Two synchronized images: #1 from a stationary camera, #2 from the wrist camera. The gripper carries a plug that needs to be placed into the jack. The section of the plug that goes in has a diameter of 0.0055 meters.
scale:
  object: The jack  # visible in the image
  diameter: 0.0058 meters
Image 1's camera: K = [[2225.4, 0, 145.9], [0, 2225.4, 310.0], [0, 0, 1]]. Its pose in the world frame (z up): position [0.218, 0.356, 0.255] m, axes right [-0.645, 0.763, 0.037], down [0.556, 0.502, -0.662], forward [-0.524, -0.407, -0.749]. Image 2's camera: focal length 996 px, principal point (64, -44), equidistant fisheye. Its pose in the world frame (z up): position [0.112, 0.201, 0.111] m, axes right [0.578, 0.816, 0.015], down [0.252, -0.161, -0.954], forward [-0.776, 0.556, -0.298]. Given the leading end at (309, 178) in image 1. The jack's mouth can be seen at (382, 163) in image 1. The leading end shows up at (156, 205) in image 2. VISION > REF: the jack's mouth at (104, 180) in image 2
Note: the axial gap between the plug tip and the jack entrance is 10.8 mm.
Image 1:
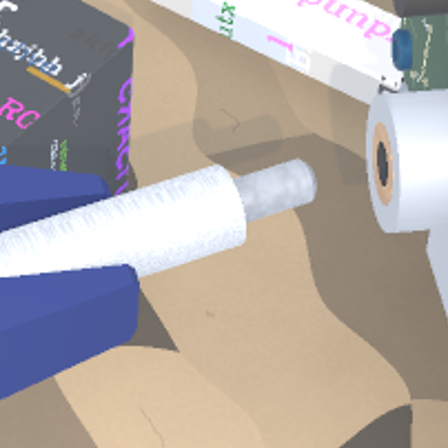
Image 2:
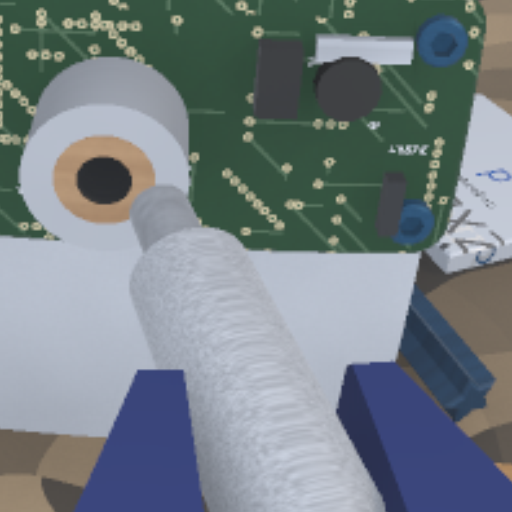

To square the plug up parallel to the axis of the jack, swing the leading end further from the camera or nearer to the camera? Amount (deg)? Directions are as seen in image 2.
Further, 1°
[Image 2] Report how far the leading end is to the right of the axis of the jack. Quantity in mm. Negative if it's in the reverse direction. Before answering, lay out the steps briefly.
Leading end at (156, 205), jack at (104, 180)
Gap along the axis ≈ 10.8 mm
Pushed straight in, it lands at (159, 149)
Its miss has a component of 52.2 px to the right
Scale that way ≈ 9.91 px/mm
Offset = 52.2 / 9.91 = 5.3 mm
=> 5.3
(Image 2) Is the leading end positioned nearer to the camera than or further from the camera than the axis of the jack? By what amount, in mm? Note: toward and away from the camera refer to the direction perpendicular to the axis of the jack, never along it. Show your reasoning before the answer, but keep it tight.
Image 2: leading end at (156, 205), jack at (104, 180)
Image 1: leading end at (309, 178), jack at (382, 163)
Let g be the gap along the axis, d the offset away from image 2's camera, and s the offset to the right in image 2
s ≈ 5.3 mm
In image 2 it looks 1.6 mm out along the axis: 0.51 g + 0.86 d - 0.04 s = 1.6
In image 1 it looks 8.9 mm out along the axis: 0.97 g + 0.17 d - 0.16 s = 8.9
Solving: g = 10.8 mm, d = -4.3 mm
=> Nearer, 4.3 mm
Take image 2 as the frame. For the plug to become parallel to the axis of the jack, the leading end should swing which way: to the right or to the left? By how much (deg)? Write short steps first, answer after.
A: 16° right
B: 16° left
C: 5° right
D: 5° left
Leading end at (156, 205)
30 mm back along its center line: (265, 443)
If it were straight, that would be at (144, 439)
The difference has a component of 122.1 px to the right
At about 15.13 px/mm, that's 122.1 / 15.13 = 8.1 mm
Its rear end leans asin(8.1 / 30) = 16° that way, so its leading end points to the left
=> A
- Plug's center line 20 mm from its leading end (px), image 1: (160, 226)
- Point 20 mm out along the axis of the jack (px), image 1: (225, 176)
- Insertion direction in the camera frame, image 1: [0.99, -0.09, 0.12]
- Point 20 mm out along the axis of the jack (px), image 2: (87, 297)
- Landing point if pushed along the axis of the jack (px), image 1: (396, 171)
